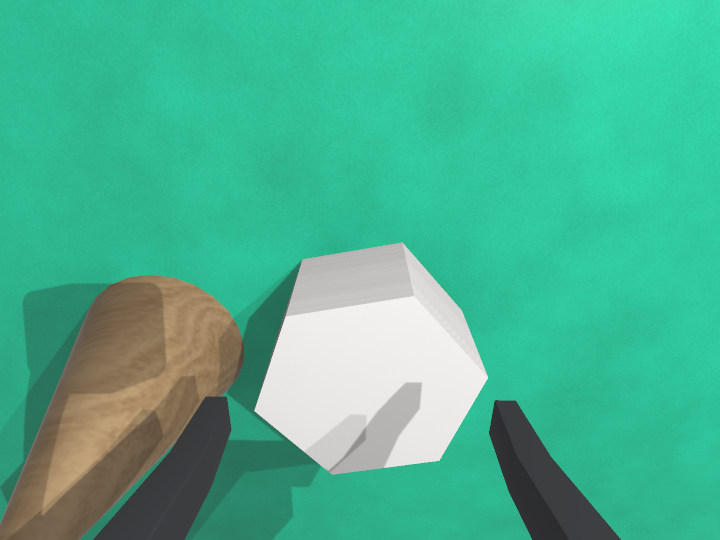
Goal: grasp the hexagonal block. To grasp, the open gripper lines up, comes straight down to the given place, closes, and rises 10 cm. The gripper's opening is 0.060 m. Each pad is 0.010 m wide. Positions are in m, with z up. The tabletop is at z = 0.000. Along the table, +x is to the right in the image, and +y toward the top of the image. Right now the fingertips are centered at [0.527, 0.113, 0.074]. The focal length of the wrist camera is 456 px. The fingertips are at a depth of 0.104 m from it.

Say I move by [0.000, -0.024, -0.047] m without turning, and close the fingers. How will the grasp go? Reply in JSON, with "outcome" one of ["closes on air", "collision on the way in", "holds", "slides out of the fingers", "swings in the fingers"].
{"outcome": "collision on the way in"}

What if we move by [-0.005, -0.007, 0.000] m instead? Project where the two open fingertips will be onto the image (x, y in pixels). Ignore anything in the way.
[211, 436] and [466, 439]

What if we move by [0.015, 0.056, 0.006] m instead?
[268, 175] and [631, 180]
